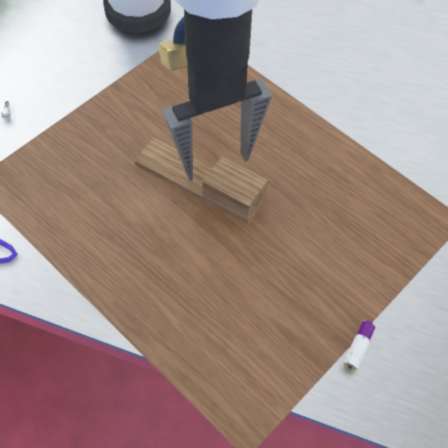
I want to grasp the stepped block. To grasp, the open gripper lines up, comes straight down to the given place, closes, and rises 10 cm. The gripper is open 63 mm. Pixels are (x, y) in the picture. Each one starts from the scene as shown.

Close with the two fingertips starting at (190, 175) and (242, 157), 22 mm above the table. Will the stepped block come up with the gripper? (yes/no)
no

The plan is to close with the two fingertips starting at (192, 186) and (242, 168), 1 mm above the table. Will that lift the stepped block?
No.

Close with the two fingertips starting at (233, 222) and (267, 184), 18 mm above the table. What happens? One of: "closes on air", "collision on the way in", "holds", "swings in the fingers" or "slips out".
holds

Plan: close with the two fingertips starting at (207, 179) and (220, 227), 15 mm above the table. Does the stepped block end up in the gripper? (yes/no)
no

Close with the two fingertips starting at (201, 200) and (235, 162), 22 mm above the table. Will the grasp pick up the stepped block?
Yes

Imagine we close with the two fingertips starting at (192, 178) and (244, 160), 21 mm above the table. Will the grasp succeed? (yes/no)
no

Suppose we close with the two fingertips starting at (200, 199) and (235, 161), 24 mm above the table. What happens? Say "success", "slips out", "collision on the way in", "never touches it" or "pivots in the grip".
success

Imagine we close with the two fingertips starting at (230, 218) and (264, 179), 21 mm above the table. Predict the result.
It's held firmly, and lifts cleanly.

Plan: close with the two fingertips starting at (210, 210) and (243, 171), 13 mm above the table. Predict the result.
It's held firmly, and lifts cleanly.

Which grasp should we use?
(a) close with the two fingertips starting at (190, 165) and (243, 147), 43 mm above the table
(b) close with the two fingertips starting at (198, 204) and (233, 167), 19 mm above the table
(b)
